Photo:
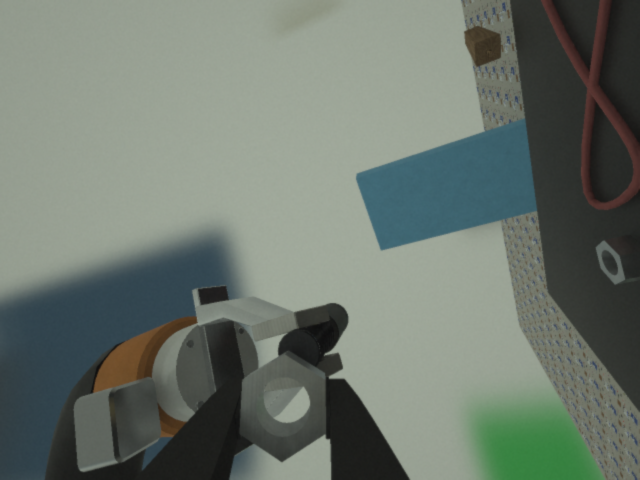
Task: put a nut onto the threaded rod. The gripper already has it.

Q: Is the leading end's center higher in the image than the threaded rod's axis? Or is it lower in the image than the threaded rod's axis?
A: Lower

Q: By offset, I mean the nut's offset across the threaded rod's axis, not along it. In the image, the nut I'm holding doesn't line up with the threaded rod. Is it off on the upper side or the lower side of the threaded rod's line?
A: lower

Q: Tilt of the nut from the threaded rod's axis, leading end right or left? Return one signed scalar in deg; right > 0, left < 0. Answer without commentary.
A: -9

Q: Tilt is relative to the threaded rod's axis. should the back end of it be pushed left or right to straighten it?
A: left

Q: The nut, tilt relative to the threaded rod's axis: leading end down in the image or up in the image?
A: Down

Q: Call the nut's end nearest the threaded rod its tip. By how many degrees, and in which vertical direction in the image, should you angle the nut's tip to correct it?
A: 7° up

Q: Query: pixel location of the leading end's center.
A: [287, 396]

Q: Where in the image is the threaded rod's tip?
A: [298, 352]

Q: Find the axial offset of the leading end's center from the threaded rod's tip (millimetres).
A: 3.8 mm

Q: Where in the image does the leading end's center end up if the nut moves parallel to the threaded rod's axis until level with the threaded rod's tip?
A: [289, 393]

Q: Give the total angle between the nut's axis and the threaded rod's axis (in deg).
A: 12°
